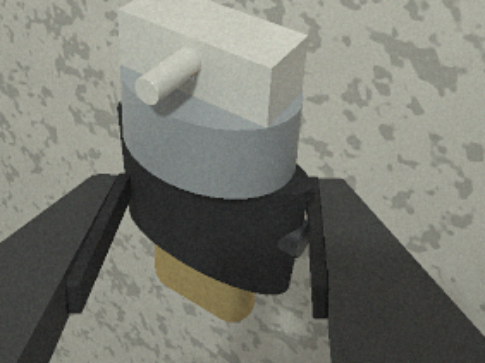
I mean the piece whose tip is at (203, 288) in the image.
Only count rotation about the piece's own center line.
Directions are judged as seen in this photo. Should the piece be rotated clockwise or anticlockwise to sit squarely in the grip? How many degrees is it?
anticlockwise, 29°
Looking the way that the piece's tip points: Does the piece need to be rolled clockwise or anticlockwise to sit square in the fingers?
anticlockwise
